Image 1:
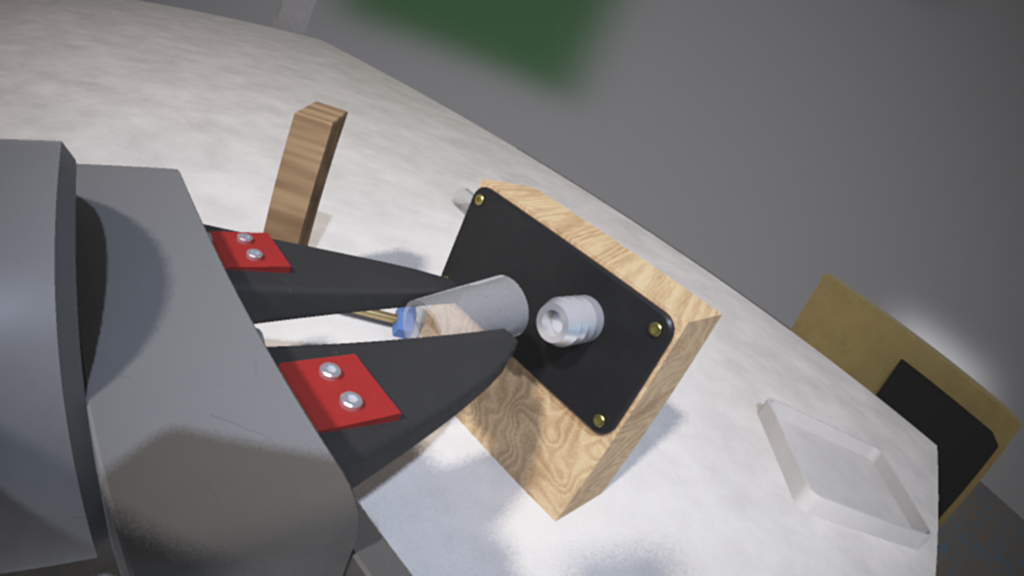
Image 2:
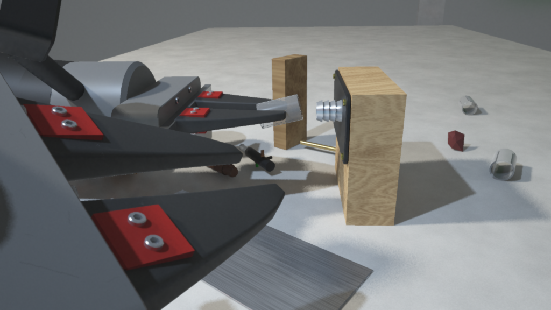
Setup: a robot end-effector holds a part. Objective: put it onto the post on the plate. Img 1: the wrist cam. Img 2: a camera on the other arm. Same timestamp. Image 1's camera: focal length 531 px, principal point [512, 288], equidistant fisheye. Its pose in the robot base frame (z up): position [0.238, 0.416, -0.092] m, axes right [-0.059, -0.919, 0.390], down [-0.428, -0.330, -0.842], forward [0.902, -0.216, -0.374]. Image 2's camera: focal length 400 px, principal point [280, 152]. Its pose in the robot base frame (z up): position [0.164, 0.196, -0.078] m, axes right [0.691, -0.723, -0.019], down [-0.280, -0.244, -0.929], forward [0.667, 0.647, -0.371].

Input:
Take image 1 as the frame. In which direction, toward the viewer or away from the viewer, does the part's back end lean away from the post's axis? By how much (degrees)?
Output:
8° away

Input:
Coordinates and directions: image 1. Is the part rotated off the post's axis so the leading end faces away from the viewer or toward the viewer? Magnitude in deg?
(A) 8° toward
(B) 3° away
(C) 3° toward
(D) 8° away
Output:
A

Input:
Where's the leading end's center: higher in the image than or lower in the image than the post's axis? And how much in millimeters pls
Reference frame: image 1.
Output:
6.6 mm higher

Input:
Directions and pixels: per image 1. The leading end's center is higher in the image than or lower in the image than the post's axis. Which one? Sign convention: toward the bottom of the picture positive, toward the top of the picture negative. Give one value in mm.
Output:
-6.6

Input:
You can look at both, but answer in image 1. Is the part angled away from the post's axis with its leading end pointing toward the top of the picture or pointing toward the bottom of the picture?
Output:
Up

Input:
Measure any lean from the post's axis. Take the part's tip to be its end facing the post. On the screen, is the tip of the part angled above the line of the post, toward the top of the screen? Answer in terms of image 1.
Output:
Yes

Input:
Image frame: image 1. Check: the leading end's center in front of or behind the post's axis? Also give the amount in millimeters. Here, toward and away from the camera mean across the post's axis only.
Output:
7.4 mm behind

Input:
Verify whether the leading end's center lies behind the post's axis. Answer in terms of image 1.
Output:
Yes
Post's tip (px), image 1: [552, 323]
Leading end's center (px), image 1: [506, 305]
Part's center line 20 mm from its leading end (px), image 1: [453, 324]
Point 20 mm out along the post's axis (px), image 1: [508, 328]
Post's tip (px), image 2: [316, 111]
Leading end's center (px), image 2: [300, 106]
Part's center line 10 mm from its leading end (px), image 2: [286, 110]
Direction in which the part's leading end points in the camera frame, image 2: [0.97, -0.22, -0.12]
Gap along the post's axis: 11.4 mm
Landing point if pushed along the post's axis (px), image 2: [315, 106]
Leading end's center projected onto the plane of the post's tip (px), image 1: [531, 303]

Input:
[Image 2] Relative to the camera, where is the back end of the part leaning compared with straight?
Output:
Away from the camera

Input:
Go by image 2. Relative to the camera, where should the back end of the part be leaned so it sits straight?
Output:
Toward the camera
